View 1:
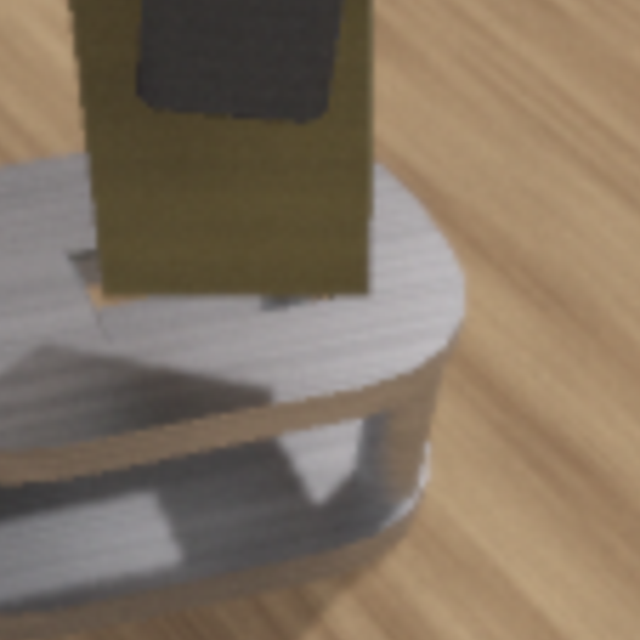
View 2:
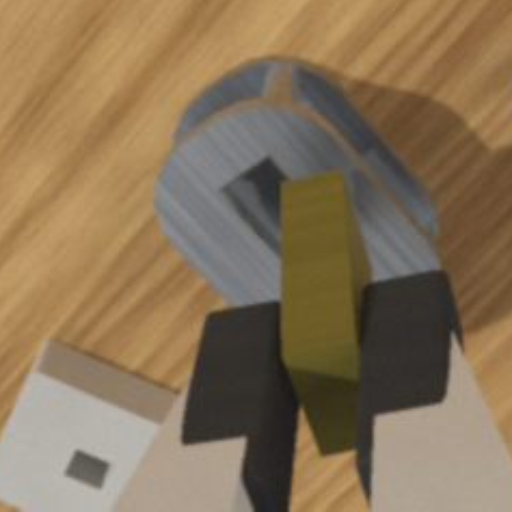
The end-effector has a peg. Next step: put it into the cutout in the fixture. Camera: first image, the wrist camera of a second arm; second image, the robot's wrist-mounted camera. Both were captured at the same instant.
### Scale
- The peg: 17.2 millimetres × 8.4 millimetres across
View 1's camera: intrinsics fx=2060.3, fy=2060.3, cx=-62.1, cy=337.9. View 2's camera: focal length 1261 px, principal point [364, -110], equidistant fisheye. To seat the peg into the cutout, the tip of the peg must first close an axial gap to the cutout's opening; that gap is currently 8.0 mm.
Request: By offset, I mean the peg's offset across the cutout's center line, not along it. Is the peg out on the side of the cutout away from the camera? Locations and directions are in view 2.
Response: No
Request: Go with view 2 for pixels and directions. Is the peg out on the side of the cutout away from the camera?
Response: No
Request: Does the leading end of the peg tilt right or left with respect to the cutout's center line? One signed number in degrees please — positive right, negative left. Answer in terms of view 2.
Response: -5.2
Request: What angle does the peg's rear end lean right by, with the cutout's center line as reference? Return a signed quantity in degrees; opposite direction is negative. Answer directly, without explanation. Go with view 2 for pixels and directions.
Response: 5.2
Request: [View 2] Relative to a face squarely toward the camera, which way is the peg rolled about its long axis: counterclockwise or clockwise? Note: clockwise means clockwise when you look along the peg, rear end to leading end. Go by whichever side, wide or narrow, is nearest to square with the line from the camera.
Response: counterclockwise
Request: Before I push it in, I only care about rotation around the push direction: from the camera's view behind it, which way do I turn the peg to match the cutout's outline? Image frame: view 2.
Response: Counterclockwise
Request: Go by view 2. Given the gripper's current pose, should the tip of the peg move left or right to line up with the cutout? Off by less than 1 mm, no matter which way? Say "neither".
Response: left
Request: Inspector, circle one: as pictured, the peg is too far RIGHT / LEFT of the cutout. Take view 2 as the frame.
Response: Right
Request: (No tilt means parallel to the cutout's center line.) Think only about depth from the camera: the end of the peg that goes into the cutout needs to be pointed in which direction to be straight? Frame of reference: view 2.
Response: Away from the camera
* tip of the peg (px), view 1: [238, 253]
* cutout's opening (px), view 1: [209, 273]
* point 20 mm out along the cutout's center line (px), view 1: [235, 39]
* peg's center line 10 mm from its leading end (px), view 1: [232, 135]
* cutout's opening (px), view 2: [284, 218]
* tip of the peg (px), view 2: [326, 225]
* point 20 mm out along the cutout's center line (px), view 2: [272, 292]
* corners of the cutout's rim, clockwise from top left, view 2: [221, 191], [268, 158], [346, 244], [299, 275]
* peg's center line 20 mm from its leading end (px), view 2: [332, 319]
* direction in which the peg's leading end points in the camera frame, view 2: [-0.06, -0.35, 0.93]
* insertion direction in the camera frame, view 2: [0.02, -0.24, 0.97]
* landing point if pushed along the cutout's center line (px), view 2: [329, 198]
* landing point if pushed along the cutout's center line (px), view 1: [228, 342]
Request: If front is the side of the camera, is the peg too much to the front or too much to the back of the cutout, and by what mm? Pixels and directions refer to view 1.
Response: Too much to the front, 7 mm.
